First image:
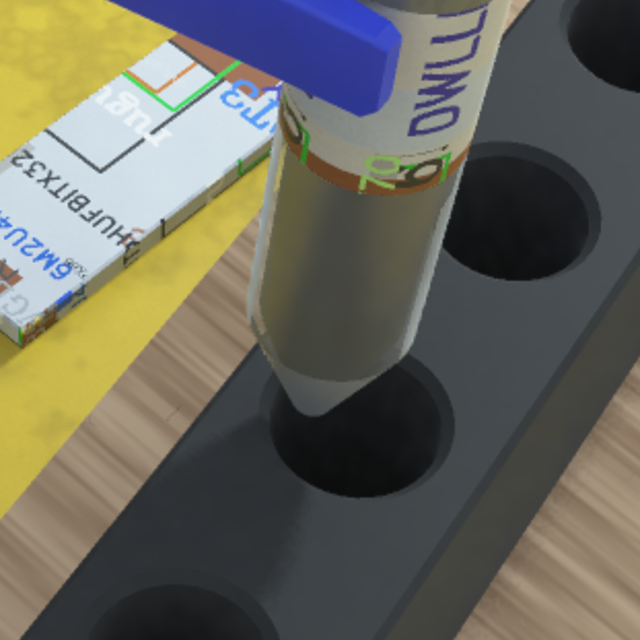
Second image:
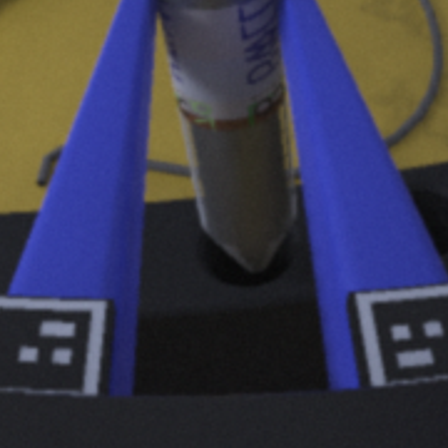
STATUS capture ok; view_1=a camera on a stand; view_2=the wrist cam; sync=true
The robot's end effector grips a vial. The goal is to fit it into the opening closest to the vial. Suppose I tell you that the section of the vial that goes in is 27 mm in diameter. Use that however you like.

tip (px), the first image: [312, 399]
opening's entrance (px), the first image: [356, 417]
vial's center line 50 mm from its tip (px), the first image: [356, 203]
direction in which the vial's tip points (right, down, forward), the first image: [-0.12, 0.54, 0.83]
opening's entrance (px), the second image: [248, 246]
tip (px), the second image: [256, 263]
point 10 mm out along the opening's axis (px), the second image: [246, 226]
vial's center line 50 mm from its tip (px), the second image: [238, 145]
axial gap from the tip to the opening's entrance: 1.0 mm
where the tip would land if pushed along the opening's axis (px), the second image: [256, 265]
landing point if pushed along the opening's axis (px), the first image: [311, 402]
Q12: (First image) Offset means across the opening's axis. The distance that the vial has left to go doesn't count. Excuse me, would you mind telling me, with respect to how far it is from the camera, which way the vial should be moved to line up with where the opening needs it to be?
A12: Nearer the camera
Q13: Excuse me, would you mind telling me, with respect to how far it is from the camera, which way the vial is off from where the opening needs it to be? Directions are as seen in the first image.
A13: Too far from the camera
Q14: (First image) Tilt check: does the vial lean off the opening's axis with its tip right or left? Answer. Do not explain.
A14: left
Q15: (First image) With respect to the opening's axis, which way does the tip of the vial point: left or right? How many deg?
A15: left, 2.5 degrees
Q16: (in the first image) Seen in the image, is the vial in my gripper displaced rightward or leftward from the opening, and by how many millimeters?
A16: Leftward, 7.8 mm
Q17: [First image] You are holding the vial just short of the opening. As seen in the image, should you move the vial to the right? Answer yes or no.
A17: Yes
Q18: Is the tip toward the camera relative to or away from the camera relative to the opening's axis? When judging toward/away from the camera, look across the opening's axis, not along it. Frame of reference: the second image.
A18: toward
